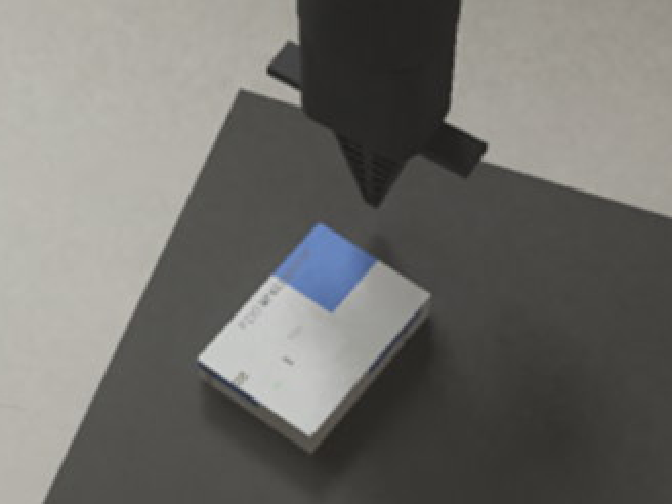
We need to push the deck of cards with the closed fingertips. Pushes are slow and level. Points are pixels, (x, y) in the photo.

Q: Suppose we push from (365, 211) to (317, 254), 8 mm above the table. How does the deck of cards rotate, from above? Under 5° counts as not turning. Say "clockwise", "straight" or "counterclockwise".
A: counterclockwise
